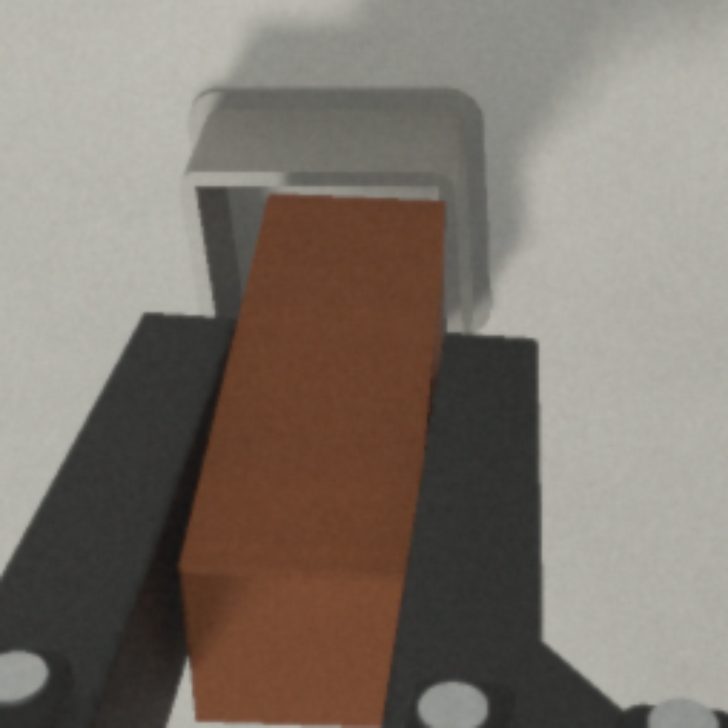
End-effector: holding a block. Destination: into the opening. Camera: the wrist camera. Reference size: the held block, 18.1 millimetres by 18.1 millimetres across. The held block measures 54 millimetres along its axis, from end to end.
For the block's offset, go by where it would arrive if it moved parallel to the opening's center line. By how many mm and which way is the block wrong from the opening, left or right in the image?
2.7 mm right
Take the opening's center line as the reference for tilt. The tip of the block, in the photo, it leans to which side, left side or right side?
left
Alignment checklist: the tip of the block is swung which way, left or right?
left
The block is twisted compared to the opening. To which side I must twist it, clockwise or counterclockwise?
Counterclockwise
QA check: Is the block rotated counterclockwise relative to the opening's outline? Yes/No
No
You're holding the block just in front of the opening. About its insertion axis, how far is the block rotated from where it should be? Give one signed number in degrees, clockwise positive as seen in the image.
+4°
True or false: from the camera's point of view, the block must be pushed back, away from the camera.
True
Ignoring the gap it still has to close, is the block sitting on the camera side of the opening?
Yes
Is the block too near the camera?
Yes
